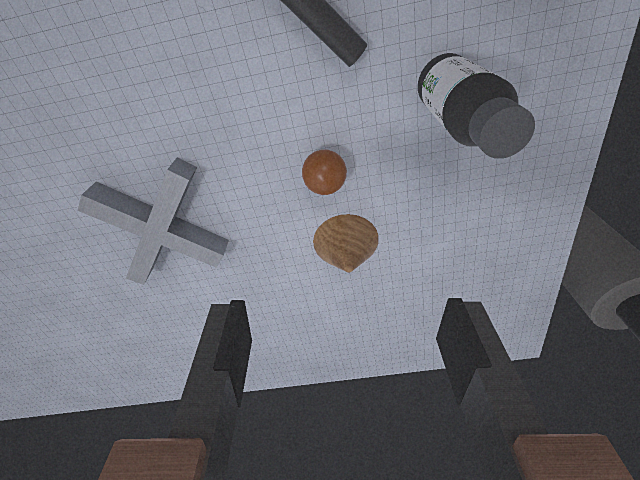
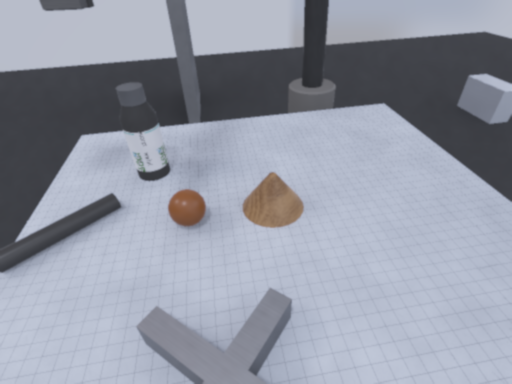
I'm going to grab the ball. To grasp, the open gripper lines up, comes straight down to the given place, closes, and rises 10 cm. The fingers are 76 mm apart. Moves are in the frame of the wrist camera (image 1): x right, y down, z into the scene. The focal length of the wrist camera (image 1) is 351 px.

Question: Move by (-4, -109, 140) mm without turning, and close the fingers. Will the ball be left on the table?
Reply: Yes

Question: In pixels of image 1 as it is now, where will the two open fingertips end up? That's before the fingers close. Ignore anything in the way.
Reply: (279, 142) and (375, 142)

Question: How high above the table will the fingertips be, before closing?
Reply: 25 mm

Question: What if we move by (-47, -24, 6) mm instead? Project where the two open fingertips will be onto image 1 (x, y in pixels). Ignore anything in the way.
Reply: (137, 260) and (321, 258)

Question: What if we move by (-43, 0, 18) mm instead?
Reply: (159, 311) and (330, 309)

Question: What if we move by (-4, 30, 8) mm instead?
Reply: (242, 387) and (425, 385)

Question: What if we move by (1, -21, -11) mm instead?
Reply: (244, 270) and (452, 268)

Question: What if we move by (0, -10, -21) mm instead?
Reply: (235, 305) and (461, 303)

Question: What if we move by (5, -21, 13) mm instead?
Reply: (266, 266) and (443, 264)

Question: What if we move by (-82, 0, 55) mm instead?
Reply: (121, 297) and (258, 296)
